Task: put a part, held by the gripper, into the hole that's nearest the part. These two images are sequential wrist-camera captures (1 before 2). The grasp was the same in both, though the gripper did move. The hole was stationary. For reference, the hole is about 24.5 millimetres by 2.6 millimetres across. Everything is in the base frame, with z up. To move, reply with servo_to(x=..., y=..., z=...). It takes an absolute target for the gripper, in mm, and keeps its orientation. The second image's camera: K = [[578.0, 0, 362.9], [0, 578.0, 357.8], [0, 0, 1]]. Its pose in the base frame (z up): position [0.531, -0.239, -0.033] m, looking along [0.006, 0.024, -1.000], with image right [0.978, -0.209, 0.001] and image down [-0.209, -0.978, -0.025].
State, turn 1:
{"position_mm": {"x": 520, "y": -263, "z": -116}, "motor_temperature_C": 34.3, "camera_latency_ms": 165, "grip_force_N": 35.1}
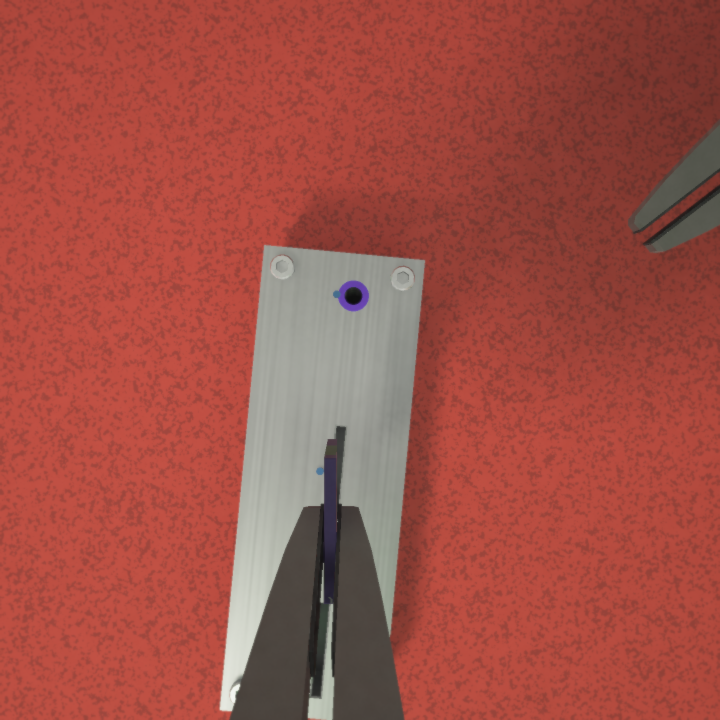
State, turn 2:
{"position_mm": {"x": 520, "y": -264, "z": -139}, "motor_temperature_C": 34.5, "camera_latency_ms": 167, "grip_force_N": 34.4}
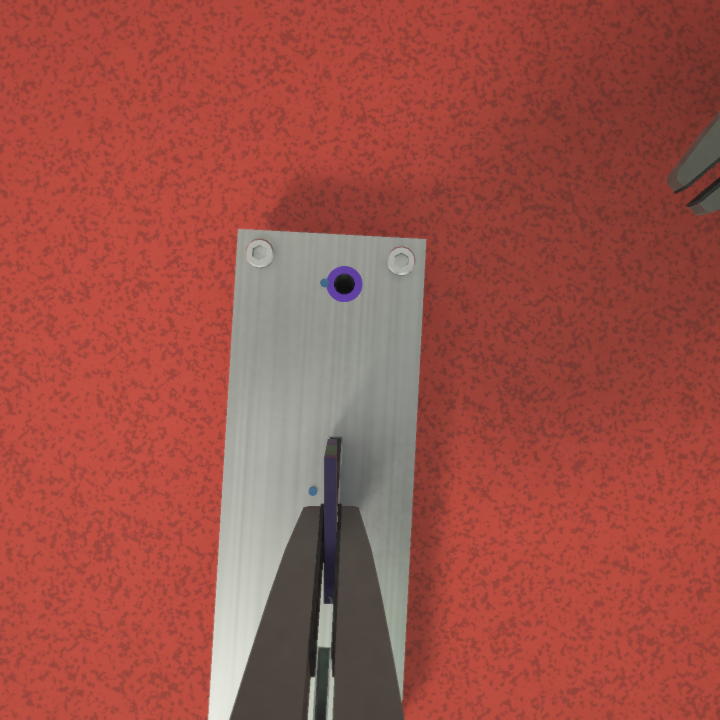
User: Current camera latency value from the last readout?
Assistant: 167 ms

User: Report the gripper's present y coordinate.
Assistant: -264

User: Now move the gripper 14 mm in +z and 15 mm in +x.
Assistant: servo_to(x=535, y=-264, z=-125)

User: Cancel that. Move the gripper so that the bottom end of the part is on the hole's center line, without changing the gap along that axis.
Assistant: servo_to(x=520, y=-264, z=-139)

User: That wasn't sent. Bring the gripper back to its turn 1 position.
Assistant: servo_to(x=520, y=-263, z=-116)
